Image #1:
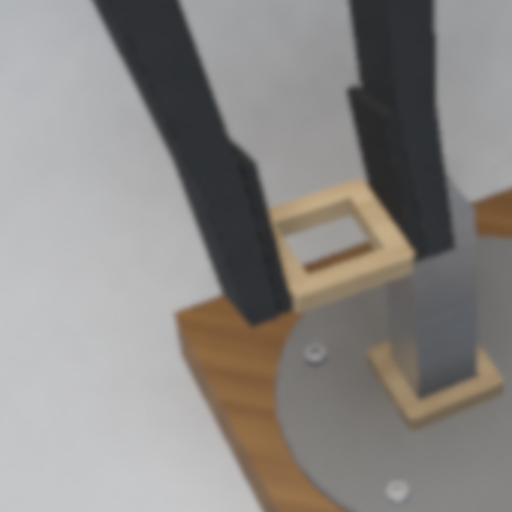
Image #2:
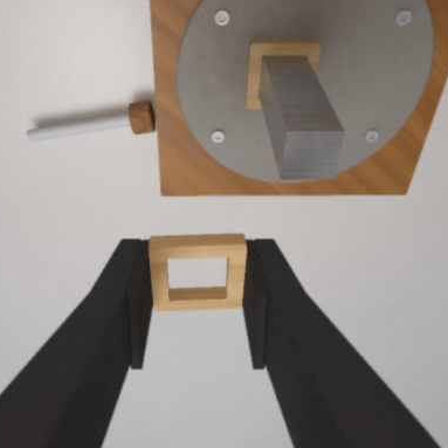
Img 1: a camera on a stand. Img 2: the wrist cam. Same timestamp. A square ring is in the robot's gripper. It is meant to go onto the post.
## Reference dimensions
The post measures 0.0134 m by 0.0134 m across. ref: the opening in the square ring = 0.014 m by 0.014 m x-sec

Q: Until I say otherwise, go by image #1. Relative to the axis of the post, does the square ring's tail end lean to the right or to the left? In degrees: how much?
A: 2 degrees right
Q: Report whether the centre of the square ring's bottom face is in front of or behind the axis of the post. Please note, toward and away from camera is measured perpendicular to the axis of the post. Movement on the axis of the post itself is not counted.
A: In front
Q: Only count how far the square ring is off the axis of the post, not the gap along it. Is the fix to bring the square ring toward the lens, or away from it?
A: Away from the lens, 29.3 mm.
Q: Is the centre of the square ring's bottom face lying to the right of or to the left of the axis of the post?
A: Left
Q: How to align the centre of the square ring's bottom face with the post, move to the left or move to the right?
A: Right
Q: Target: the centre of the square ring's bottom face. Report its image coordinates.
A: [330, 253]
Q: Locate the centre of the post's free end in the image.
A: [426, 199]
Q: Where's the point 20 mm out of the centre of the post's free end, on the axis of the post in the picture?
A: [423, 119]
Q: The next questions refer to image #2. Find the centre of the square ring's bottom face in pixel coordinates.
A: [197, 267]
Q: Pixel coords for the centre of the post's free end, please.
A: [311, 156]
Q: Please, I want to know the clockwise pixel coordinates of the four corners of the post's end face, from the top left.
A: [287, 131], [345, 131], [334, 179], [280, 179]
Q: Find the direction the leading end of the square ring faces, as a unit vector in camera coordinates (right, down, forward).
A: [-0.05, -0.63, 0.78]
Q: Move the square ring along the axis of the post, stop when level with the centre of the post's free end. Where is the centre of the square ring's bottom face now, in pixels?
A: [196, 221]
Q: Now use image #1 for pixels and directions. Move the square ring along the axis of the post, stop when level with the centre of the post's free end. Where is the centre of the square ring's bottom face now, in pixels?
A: [337, 321]
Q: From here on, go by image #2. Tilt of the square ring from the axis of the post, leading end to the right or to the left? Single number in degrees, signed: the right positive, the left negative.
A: -2
